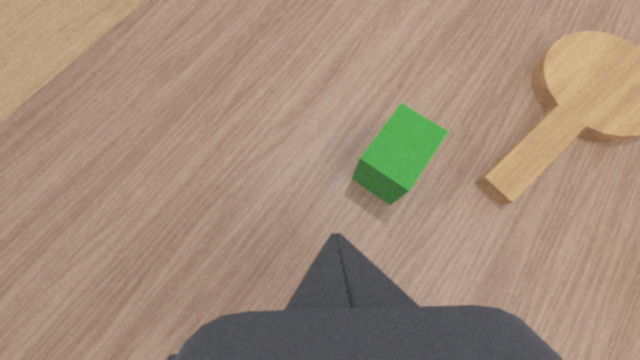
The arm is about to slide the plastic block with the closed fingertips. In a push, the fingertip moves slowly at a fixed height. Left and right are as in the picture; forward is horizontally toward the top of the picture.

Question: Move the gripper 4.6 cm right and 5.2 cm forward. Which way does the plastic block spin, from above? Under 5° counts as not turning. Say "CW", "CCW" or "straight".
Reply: CCW

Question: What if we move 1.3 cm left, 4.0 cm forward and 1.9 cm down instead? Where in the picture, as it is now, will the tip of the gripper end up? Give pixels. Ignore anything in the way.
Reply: [315, 187]

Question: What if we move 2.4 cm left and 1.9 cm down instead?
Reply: [299, 244]

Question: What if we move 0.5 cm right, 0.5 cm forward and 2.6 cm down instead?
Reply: [340, 236]

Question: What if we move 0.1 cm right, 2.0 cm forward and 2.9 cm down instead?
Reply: [335, 216]

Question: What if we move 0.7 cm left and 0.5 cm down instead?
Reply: [324, 243]
